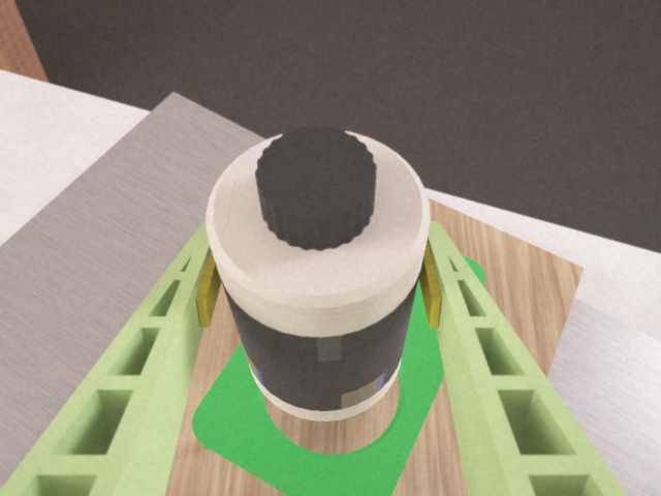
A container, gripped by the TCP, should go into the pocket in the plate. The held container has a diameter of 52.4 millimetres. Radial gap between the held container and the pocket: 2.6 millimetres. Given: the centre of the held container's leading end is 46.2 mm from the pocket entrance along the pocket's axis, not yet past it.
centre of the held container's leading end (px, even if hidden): (325, 347)
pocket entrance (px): (332, 381)
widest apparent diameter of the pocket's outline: 139 px
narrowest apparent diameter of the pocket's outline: 133 px
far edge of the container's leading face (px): (336, 287)
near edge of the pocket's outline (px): (319, 451)
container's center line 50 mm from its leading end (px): (321, 271)
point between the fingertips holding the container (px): (321, 235)
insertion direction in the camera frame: [-0.07, 0.54, 0.84]
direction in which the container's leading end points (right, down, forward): [0.01, 0.56, 0.83]
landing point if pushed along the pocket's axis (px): (317, 392)
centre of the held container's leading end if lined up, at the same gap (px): (341, 335)
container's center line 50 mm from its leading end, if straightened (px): (336, 275)
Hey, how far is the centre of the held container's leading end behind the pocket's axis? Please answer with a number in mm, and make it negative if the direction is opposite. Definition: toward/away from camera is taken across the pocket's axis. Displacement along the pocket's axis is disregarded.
-5.6
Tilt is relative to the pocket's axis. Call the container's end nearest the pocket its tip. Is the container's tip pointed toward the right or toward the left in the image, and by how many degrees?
Toward the right, 5°
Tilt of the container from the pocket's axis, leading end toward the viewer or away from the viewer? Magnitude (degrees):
0°
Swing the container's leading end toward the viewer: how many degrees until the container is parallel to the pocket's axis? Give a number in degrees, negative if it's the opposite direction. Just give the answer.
0
